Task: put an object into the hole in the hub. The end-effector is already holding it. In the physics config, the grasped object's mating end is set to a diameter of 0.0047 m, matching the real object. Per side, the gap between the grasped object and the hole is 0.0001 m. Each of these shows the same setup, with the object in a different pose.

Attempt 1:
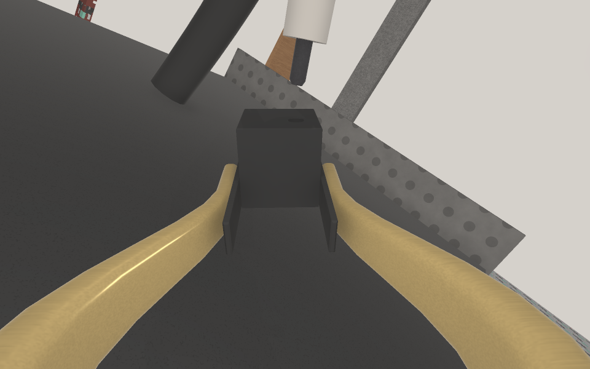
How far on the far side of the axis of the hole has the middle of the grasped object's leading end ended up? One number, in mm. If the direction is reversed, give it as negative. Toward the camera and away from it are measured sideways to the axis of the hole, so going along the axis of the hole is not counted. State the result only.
0
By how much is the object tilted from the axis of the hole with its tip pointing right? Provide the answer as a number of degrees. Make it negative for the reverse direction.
-10
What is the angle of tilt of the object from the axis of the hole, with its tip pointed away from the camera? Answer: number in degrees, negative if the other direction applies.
-4
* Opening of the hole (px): (295, 120)
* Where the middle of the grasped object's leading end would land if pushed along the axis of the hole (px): (296, 120)

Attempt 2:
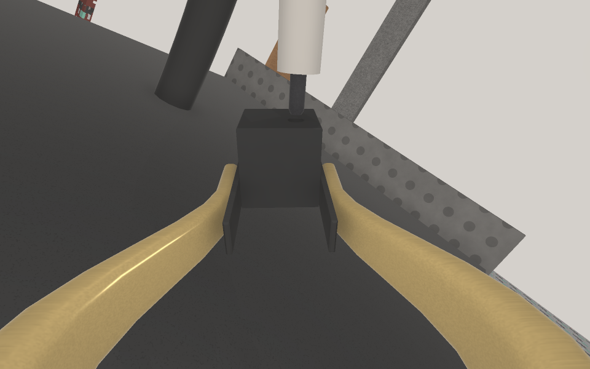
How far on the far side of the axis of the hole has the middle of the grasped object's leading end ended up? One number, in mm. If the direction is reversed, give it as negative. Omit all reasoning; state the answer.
0
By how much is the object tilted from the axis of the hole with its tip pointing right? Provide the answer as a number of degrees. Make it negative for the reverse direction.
-3
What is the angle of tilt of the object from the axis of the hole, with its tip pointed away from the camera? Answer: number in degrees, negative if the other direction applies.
-1
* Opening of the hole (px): (295, 120)
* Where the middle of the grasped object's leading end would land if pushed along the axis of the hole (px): (296, 120)

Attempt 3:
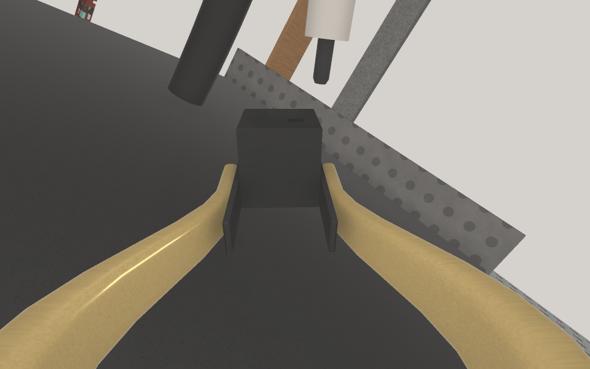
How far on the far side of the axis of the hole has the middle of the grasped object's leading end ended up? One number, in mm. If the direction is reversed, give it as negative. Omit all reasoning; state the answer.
2
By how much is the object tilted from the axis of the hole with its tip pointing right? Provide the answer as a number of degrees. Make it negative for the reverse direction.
-6
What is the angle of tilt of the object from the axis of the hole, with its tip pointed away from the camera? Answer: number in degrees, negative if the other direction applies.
0
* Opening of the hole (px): (295, 120)
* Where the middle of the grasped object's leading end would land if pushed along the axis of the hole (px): (318, 118)

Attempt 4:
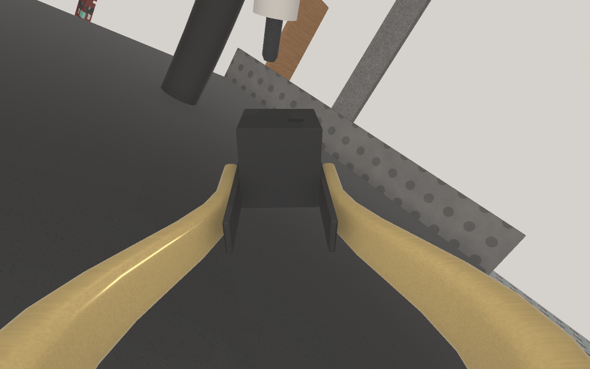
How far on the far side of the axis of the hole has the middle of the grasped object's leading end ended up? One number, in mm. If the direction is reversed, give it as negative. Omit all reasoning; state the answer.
7
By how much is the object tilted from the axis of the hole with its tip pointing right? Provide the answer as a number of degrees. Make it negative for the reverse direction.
-9
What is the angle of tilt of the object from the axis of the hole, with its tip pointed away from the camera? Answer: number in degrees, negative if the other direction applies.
8
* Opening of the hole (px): (295, 120)
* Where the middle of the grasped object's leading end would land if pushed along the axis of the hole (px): (270, 114)

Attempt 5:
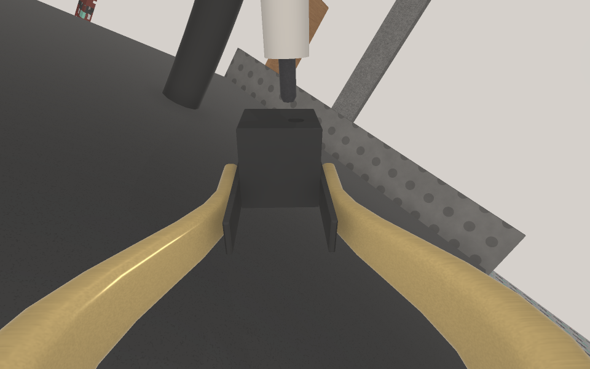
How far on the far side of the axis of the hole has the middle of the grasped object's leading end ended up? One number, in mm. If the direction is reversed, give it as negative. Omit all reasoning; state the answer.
-2
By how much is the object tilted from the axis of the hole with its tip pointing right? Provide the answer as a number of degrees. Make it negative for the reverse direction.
2
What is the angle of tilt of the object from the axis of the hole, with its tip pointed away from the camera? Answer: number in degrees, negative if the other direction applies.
1
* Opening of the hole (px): (295, 120)
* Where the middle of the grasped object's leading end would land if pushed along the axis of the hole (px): (288, 121)

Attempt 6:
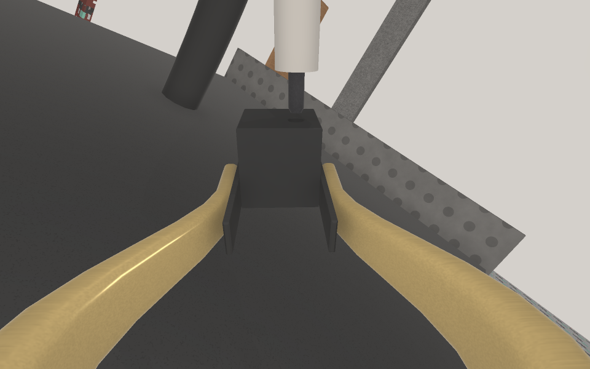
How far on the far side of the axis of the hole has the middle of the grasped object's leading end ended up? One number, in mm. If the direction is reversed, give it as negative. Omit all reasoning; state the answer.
0
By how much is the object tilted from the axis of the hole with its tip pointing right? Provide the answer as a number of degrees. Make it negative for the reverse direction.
0
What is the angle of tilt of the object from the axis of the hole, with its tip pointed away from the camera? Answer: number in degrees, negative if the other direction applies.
0
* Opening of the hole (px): (295, 120)
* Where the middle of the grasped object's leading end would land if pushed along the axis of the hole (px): (295, 120)

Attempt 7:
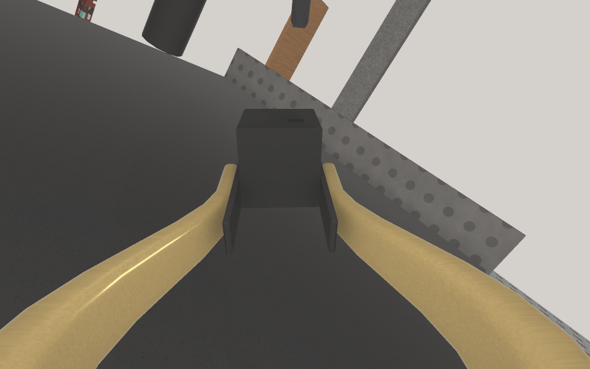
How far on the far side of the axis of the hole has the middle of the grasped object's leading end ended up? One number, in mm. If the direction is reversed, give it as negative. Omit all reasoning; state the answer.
-2
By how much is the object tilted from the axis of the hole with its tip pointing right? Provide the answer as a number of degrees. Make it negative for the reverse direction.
-5
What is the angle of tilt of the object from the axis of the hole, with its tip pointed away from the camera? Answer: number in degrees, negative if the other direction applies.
-2
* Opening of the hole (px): (295, 120)
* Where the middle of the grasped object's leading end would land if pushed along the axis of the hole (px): (297, 121)

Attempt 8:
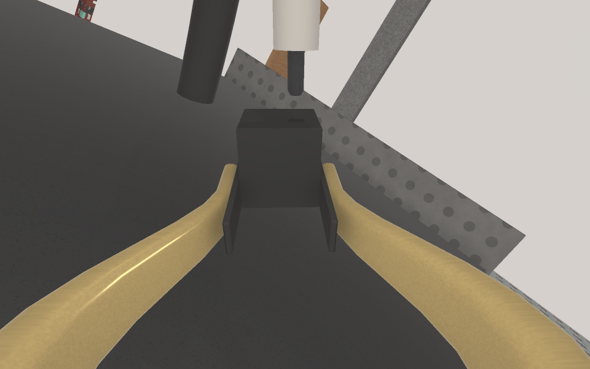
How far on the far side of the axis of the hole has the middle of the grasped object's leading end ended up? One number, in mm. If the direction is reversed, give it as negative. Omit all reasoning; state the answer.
-2
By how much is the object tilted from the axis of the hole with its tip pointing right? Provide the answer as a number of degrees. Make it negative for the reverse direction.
0
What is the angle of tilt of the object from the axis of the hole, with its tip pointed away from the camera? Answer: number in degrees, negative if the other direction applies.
0
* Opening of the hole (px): (295, 120)
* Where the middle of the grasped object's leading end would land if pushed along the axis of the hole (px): (295, 121)
